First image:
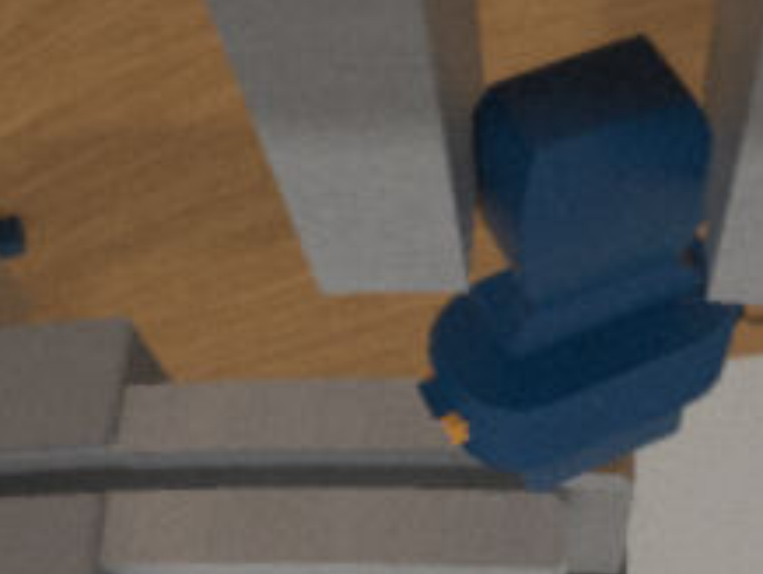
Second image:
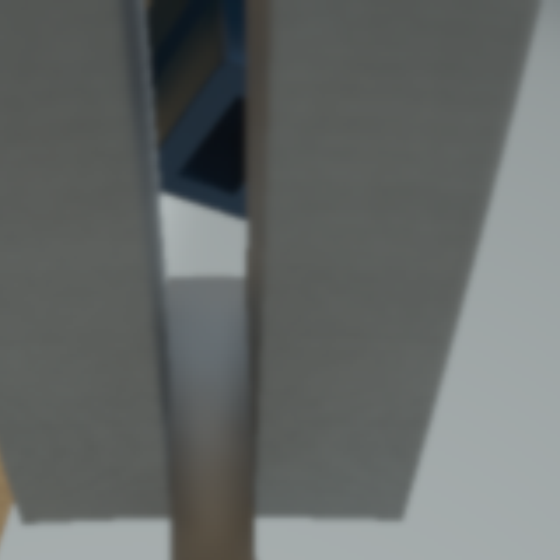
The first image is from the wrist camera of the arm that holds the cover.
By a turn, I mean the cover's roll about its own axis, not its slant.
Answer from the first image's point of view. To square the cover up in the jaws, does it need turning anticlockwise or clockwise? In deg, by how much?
clockwise, 29 degrees

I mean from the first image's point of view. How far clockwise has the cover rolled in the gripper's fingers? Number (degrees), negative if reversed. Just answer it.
-29

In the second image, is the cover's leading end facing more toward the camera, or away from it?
toward

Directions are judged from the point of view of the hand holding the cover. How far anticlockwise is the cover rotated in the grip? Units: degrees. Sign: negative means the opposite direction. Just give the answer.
29
